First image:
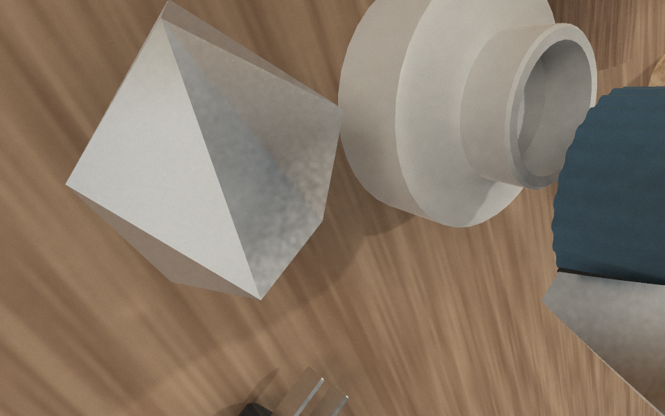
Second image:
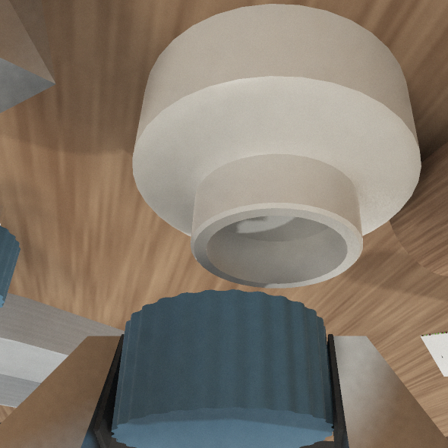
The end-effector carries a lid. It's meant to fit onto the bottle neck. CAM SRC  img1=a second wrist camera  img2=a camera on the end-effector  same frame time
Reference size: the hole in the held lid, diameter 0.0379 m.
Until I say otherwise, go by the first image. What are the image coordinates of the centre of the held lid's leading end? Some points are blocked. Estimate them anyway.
(606, 191)

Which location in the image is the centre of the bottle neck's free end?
(556, 110)

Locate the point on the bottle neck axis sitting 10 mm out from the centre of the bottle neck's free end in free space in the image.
(602, 114)

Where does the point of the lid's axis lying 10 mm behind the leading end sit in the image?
(659, 200)

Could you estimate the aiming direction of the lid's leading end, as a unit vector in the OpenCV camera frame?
[-0.59, -0.21, 0.78]

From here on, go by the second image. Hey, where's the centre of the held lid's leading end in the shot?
(226, 333)

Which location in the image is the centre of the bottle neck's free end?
(276, 253)

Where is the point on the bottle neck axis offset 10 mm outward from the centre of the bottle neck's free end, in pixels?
(276, 296)

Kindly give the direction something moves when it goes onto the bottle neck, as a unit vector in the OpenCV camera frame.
[0.00, -0.85, 0.52]

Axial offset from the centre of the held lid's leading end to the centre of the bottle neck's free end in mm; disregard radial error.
14 mm

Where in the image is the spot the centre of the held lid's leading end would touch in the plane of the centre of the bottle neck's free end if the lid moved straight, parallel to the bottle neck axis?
(229, 276)

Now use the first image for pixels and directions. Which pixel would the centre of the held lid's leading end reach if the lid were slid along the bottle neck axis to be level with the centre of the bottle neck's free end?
(545, 178)

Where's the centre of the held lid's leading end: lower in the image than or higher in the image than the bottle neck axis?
lower

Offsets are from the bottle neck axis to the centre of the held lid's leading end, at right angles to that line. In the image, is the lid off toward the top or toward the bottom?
Bottom

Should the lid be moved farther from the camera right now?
No

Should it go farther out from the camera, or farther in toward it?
Farther in toward the camera, 3 mm.

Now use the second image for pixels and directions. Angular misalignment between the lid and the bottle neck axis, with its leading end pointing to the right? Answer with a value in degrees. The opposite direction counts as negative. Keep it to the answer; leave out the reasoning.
-2

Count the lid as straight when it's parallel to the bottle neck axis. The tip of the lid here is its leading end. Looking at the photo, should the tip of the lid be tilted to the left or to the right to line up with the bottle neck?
To the right.
